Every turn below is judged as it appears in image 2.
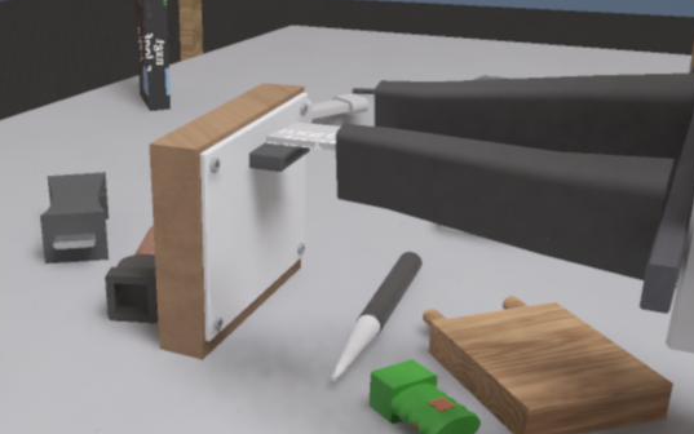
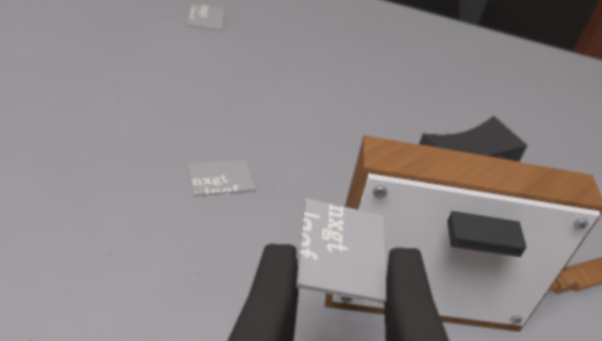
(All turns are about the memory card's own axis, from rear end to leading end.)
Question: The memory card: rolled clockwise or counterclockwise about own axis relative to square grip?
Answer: clockwise

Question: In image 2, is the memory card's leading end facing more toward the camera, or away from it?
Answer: away

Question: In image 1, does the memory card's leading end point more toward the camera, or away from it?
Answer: away

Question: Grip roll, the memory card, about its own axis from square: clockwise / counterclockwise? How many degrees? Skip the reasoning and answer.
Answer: 14° clockwise
